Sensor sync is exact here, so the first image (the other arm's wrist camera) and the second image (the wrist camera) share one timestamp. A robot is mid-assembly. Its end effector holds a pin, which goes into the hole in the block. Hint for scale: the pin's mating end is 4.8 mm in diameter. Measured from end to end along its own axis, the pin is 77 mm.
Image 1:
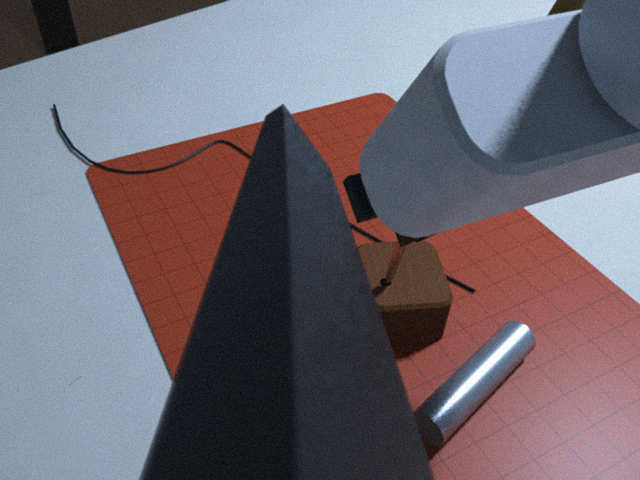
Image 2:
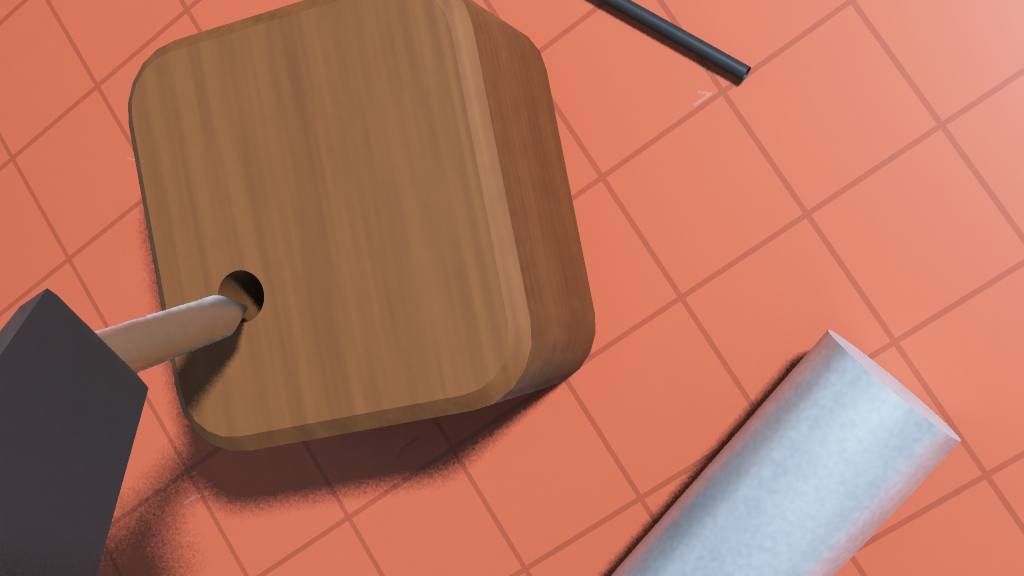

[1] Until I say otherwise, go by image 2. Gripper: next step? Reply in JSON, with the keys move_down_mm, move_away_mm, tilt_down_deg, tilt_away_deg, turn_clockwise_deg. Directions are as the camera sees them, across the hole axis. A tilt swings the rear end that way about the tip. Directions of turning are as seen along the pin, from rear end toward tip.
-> {"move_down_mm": -1.3, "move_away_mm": 0.6, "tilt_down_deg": -7, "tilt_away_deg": 7, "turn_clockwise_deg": 0}
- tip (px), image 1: (386, 283)
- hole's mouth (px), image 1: (385, 282)
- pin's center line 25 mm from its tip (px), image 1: (398, 253)
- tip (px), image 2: (244, 307)
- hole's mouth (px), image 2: (240, 296)
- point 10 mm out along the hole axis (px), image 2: (191, 298)
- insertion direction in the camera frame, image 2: [0.31, -0.01, 0.95]
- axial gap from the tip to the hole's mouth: 0 mm
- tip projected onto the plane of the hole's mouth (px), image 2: (245, 307)
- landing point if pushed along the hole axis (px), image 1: (386, 283)

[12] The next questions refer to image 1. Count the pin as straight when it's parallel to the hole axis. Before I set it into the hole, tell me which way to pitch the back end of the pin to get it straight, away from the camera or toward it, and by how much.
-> Away from the camera by 6.0°
